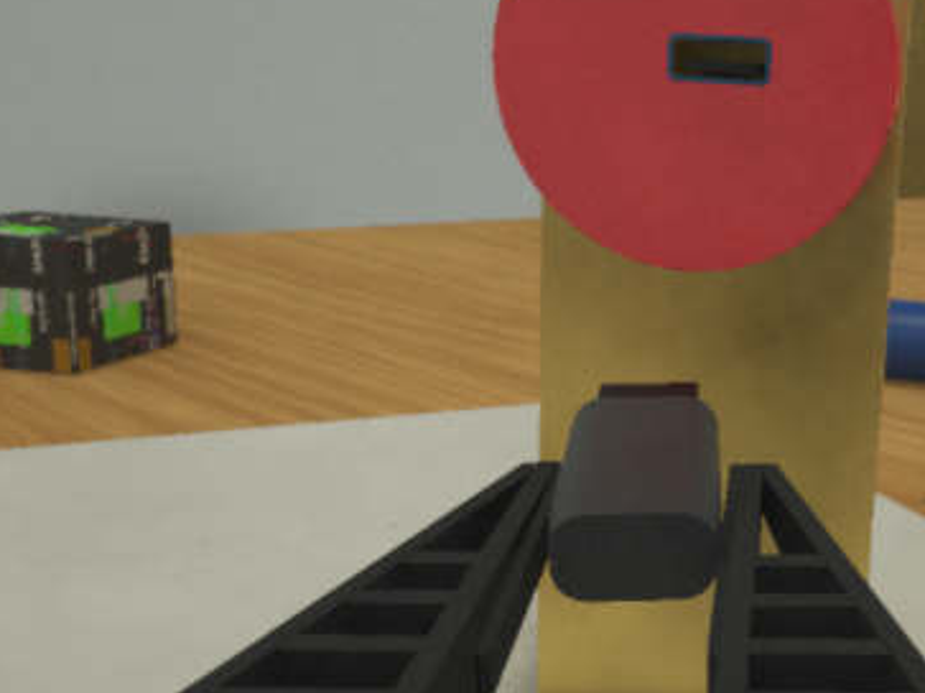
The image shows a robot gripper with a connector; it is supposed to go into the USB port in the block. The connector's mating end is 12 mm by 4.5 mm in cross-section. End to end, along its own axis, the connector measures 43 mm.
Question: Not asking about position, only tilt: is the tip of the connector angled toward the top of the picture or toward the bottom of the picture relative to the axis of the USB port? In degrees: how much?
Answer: 6° up
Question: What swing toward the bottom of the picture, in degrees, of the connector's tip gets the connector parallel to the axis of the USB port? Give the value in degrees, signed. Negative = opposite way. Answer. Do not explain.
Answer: 6
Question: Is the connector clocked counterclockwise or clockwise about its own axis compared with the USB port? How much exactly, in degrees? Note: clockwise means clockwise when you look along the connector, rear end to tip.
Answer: 3° counterclockwise
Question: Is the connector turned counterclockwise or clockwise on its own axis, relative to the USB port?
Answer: counterclockwise
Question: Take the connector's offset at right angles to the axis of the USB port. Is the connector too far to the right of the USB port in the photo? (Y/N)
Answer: N
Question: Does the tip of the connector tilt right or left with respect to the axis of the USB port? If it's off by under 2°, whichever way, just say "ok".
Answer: left
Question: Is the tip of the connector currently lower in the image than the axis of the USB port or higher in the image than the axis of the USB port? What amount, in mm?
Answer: 41 mm lower
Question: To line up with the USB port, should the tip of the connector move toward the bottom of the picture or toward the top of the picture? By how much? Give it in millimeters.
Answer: 41 mm up
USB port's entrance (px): (719, 59)
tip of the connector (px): (649, 399)
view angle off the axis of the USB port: 8°
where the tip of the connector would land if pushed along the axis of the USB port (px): (677, 365)
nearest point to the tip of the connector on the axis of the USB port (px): (695, 56)
